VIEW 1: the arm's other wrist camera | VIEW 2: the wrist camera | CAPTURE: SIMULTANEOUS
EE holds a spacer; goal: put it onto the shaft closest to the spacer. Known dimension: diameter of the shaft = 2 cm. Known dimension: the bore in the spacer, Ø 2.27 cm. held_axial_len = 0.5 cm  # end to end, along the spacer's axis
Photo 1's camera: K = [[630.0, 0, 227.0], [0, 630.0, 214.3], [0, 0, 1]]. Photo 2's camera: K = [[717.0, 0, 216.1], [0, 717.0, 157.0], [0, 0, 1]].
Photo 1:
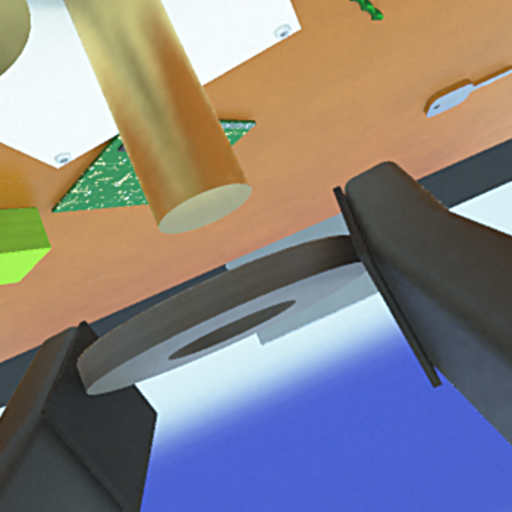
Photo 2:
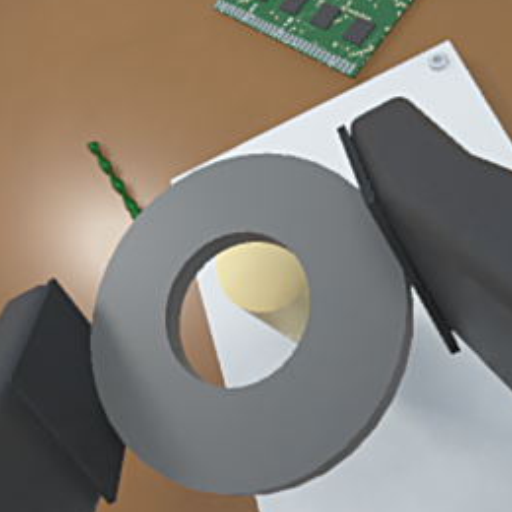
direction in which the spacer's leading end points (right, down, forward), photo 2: [0.43, 0.44, 0.79]
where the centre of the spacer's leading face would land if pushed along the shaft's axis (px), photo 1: (172, 192)
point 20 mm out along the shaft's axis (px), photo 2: (219, 221)
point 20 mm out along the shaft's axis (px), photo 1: (246, 301)
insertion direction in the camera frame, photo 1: [-0.40, -0.87, 0.29]

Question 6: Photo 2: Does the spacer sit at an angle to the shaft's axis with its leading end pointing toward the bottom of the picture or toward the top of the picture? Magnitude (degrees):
down, 1°
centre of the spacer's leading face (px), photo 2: (247, 314)

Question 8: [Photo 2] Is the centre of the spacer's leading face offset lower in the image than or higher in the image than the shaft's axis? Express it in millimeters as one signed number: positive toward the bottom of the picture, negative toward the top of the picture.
16.3

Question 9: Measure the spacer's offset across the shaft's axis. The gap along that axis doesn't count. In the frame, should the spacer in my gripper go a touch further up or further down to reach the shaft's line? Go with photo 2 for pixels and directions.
up
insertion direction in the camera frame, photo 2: [0.42, 0.42, 0.80]
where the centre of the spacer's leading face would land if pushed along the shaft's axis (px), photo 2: (295, 344)
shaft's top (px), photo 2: (264, 258)
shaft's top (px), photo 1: (205, 209)

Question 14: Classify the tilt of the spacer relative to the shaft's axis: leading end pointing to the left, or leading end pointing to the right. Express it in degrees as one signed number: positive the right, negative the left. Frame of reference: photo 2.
0
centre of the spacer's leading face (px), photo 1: (221, 304)
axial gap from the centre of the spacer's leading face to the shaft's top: 21.2 mm

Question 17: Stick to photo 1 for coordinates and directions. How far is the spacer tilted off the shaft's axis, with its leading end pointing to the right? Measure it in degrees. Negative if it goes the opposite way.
0
